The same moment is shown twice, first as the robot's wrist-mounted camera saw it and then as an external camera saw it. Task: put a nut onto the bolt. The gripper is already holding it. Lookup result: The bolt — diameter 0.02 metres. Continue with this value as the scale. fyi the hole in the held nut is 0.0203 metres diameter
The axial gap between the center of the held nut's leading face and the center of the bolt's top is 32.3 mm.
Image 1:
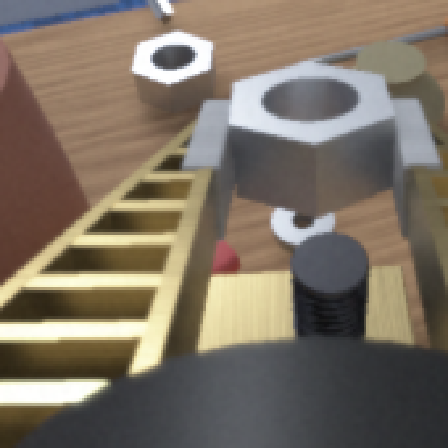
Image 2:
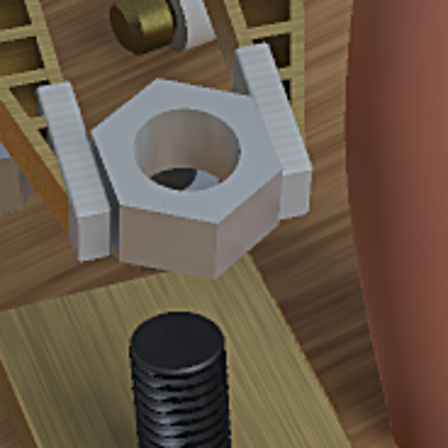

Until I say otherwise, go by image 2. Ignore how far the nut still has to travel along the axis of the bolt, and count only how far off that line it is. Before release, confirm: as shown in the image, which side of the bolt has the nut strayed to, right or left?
Right
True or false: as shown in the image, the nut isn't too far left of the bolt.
True
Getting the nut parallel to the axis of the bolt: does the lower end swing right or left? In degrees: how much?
right, 4°
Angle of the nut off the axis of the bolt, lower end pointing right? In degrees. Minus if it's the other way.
-4
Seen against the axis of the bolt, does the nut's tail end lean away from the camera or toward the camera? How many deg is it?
toward, 13°
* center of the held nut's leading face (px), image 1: (313, 169)
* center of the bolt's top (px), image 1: (330, 261)
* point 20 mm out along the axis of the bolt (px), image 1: (330, 206)
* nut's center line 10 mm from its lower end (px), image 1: (311, 128)
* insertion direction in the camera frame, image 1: [-0.01, 0.75, 0.66]
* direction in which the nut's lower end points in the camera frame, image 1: [0.02, 0.88, 0.47]
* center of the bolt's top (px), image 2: (176, 340)
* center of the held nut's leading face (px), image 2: (184, 208)
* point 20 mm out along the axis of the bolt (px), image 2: (170, 262)
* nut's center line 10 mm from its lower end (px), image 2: (185, 174)
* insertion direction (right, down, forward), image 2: [0.01, 0.68, 0.73]
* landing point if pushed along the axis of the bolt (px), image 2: (193, 335)
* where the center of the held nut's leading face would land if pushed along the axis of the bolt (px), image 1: (314, 262)
